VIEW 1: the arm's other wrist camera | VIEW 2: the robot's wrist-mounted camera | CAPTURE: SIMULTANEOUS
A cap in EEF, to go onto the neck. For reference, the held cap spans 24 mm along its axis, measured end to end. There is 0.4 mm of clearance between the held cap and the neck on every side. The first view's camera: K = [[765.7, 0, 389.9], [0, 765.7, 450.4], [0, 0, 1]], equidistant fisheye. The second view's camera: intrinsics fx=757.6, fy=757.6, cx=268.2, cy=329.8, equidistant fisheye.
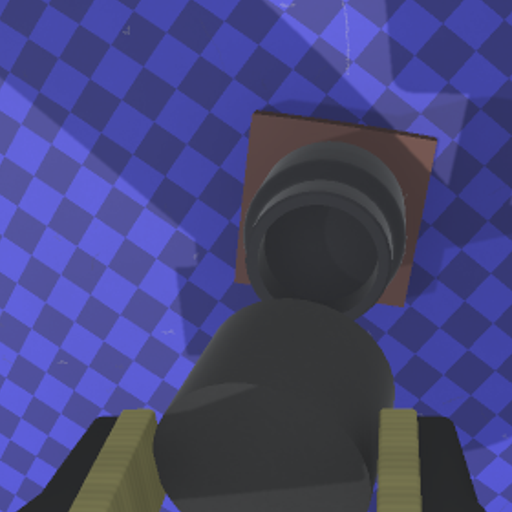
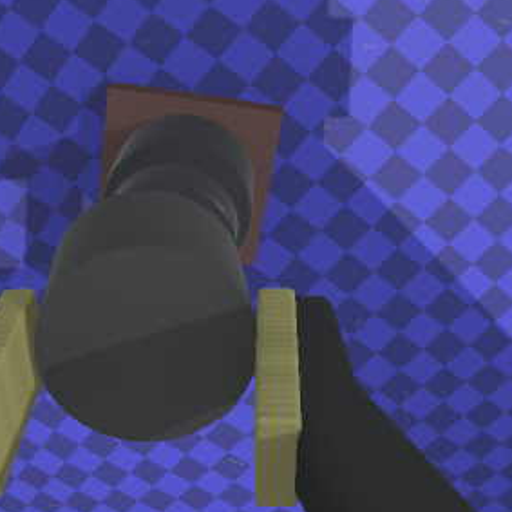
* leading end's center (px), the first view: [298, 384]
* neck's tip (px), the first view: [317, 262]
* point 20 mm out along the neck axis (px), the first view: [307, 301]
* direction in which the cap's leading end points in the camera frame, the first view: [0.15, -0.62, 0.77]
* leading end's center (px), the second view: [146, 279]
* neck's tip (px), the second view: [167, 243]
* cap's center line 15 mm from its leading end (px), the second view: [146, 320]
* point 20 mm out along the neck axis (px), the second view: [155, 291]
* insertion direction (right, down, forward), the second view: [0.00, -0.56, 0.83]
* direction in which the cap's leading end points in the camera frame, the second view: [-0.14, -0.48, 0.86]
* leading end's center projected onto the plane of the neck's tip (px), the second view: [168, 201]
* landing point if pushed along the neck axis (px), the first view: [315, 307]
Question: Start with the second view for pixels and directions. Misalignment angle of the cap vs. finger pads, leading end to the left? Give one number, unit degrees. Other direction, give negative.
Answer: 8
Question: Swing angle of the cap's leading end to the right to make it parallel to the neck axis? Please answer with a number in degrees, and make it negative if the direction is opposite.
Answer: 6
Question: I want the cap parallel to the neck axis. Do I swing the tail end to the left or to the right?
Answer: left
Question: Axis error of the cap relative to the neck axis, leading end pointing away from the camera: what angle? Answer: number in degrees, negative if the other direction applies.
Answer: 7
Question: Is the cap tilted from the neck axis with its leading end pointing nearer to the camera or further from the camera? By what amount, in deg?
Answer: further, 7°
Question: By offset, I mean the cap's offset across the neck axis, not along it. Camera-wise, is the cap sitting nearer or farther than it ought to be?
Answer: nearer
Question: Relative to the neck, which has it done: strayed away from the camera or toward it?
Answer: toward
